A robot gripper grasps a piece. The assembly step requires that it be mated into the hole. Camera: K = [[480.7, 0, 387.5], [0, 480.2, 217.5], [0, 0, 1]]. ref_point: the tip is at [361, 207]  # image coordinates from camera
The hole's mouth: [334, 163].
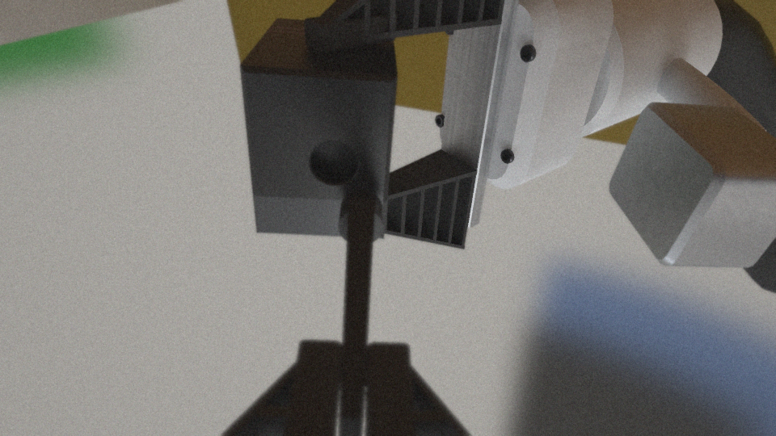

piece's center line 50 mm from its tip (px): [353, 374]
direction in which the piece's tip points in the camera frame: [-0.02, -0.56, 0.83]
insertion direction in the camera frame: [-0.02, -0.56, 0.83]
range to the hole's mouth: 11.8 cm
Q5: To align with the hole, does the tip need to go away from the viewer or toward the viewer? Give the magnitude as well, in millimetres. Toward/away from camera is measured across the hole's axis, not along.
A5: toward, 9 mm
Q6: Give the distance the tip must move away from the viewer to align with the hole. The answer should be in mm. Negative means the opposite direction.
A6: -9
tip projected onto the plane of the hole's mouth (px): [362, 199]
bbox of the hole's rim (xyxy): [310, 142, 357, 184]
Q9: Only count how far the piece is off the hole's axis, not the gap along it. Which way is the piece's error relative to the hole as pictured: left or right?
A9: Right
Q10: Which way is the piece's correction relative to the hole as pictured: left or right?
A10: Left
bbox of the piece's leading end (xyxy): [341, 190, 381, 223]
